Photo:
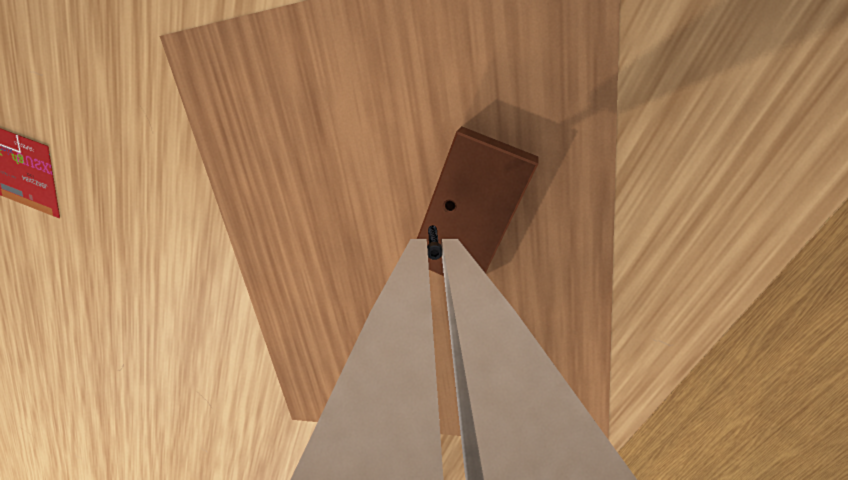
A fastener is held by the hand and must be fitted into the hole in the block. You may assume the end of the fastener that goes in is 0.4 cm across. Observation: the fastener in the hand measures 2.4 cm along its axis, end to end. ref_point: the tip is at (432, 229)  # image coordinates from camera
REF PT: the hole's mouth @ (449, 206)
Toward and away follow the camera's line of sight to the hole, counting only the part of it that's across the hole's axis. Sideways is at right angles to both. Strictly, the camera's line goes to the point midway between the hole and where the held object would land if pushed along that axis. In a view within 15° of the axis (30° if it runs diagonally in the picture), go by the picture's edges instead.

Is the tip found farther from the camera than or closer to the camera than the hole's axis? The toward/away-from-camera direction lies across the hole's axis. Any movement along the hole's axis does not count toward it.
Farther
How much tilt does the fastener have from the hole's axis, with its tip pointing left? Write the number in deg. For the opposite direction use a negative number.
13
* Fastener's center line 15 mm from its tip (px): (433, 243)
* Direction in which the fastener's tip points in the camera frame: [0.00, -0.42, 0.91]
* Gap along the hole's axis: 27.1 mm
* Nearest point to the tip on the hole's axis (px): (438, 226)
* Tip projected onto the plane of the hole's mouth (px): (444, 209)
